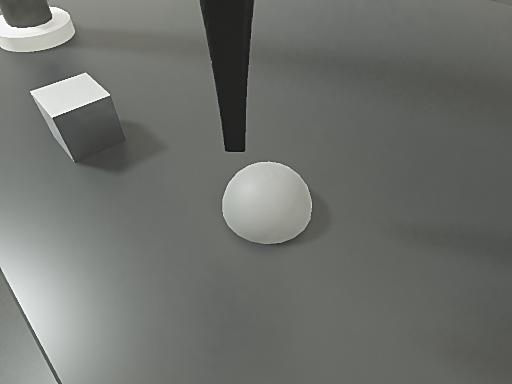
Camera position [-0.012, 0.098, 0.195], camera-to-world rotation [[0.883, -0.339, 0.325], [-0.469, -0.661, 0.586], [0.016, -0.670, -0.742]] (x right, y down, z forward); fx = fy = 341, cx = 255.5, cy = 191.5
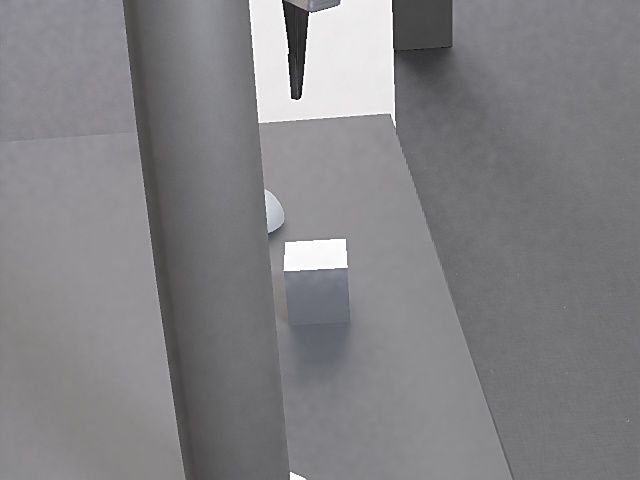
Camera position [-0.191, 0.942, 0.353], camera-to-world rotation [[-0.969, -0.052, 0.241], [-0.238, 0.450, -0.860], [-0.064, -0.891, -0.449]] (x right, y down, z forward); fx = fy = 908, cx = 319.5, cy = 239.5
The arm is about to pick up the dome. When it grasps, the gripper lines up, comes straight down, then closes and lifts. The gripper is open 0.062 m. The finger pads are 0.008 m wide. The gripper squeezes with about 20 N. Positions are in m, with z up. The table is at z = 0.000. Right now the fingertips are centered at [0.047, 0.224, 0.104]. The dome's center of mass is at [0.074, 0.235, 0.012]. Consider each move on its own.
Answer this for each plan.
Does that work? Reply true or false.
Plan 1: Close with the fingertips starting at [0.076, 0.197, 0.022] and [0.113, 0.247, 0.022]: false
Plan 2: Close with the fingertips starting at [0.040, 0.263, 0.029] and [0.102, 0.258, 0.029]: false
